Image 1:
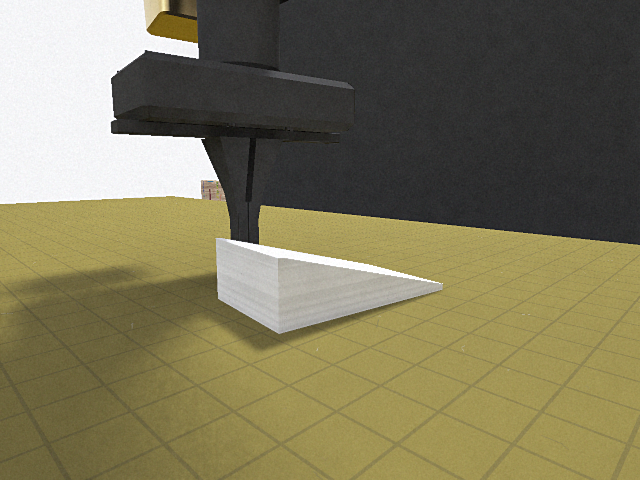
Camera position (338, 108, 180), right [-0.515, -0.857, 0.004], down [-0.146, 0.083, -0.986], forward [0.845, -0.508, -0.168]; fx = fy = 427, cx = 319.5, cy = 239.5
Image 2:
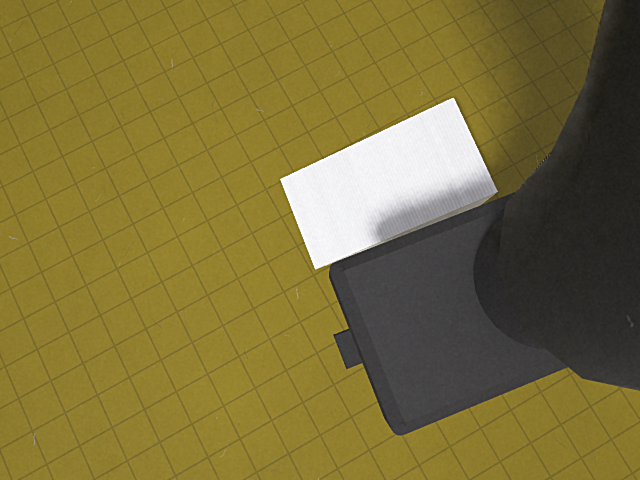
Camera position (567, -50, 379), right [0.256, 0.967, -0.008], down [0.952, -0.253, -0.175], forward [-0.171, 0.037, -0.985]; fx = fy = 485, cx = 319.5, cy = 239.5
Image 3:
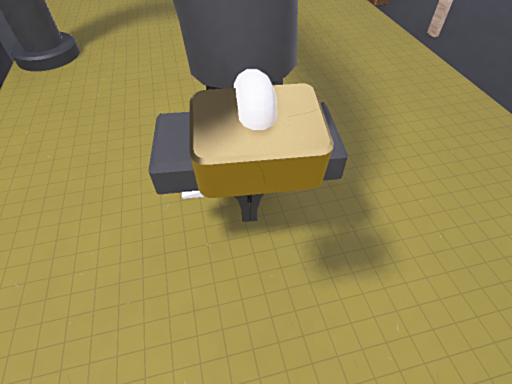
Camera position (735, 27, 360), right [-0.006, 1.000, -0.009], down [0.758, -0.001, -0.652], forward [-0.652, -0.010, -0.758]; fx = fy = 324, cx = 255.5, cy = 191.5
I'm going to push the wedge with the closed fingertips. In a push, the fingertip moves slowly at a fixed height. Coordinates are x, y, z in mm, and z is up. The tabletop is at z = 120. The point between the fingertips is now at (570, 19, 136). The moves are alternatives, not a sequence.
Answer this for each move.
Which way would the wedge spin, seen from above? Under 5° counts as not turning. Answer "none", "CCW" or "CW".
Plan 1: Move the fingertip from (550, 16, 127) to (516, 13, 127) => none
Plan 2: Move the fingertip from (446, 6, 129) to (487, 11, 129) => none
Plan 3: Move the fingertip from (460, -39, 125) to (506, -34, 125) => CCW
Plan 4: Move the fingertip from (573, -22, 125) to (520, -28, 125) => CW
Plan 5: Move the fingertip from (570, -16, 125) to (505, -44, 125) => CW
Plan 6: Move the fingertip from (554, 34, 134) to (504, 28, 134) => CCW
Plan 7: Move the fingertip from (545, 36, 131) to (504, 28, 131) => CCW
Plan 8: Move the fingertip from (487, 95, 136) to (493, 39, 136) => none
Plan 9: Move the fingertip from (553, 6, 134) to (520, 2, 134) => CW
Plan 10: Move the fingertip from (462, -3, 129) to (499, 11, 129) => none
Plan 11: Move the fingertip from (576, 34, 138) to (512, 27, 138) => CCW
